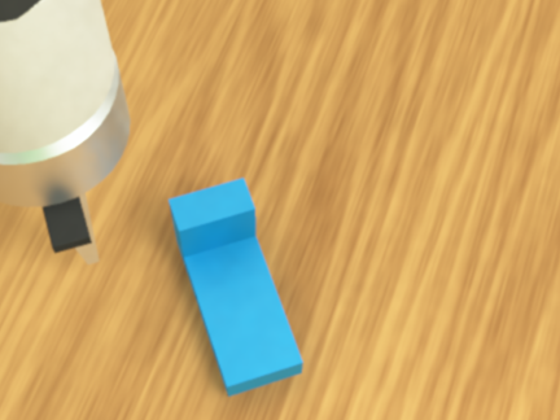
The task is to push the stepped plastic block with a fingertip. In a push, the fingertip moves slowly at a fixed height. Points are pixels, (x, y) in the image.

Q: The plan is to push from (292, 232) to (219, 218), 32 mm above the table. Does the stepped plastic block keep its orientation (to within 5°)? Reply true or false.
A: false

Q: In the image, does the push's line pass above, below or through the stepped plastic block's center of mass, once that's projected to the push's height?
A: Above it

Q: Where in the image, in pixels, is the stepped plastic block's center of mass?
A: (230, 277)

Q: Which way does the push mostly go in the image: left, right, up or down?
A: left
